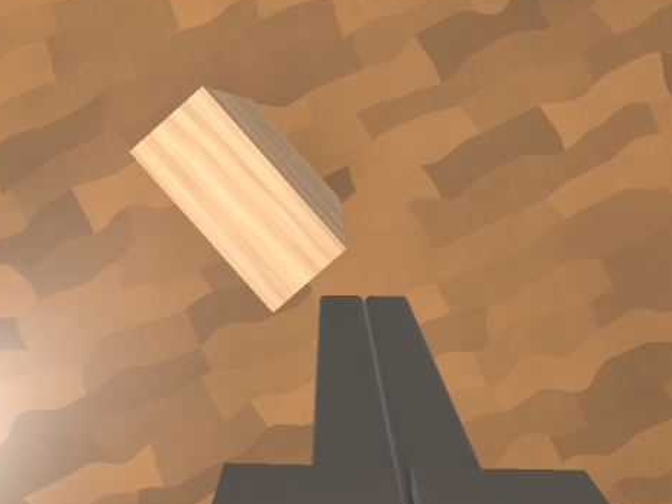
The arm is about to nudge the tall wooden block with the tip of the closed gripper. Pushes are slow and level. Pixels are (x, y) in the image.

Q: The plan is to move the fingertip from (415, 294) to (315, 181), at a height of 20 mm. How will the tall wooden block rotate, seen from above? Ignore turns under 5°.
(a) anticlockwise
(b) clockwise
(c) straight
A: a
